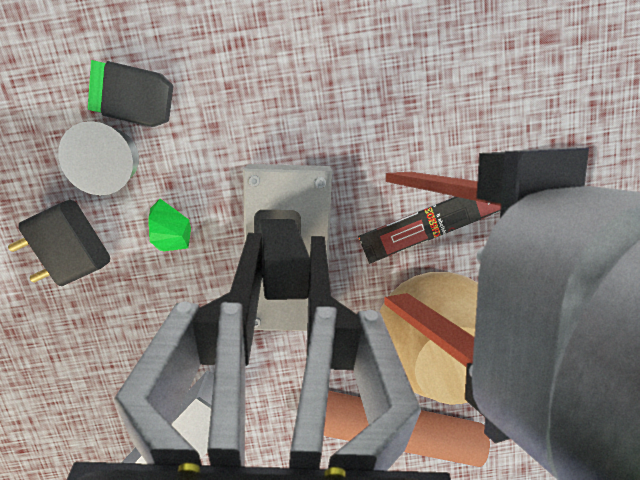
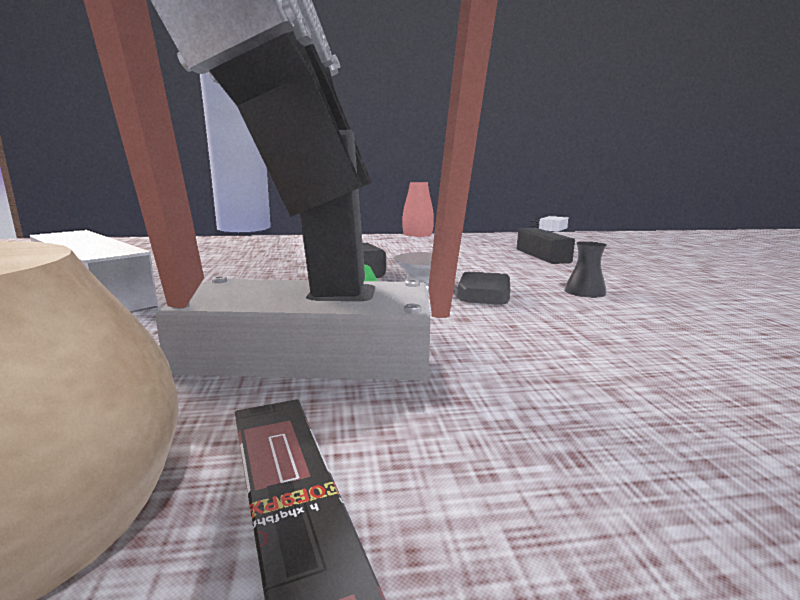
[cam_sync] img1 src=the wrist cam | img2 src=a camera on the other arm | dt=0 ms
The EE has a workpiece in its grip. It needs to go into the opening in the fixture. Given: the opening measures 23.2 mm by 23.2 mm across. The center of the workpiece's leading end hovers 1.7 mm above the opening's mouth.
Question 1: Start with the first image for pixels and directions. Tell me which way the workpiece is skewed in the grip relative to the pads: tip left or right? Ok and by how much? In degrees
Left, 9°

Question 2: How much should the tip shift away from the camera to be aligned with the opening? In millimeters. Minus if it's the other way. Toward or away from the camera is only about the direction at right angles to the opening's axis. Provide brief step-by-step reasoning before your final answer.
The first image: tip at (277, 235), opening at (277, 232)
The second image: tip at (339, 287), opening at (342, 291)
Let g be the gap along the axis, d the offset away from the first image's camera, and s the offset to the right in the first image
s ≈ 0.3 mm
In the first image it looks 1.5 mm out along the axis: 0.28 g + 0.96 d = 1.5
In the second image it looks 1.6 mm out along the axis: 0.96 g + 0.1 d - 0.25 s = 1.6
Solving: g = 1.6 mm, d = 1.1 mm
Answer: -1.1

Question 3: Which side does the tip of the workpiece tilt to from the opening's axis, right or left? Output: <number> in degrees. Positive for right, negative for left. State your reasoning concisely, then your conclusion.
Tip at (277, 235)
50 mm back along its center line: (287, 277)
If it were straight, that would be at (268, 271)
The difference has a component of 20.1 px right
At about 2.61 px/mm, that's 20.1 / 2.61 = 7.7 mm
Its tail end leans asin(7.7 / 50) = 9° that way, so its tip points left
Answer: -9

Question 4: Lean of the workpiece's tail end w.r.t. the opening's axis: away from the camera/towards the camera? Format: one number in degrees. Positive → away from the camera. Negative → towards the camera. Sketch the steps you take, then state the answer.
Tip at (277, 235)
50 mm back along its center line: (287, 277)
If it were straight, that would be at (268, 271)
The difference has a component of 1.4 px away from the camera
At about 2.44 px/mm, that's 1.4 / 2.44 = 0.6 mm
Its tail end leans asin(0.6 / 50) = 1° that way, so its tip points towards the camera
Answer: 1
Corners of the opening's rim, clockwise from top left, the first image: (253, 209), (301, 210), (300, 255), (254, 254)
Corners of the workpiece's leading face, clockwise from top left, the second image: (321, 279), (363, 278), (358, 296), (312, 297)
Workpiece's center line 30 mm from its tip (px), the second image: (330, 204)
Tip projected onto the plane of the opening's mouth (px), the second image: (339, 291)
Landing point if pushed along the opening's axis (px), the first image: (277, 234)
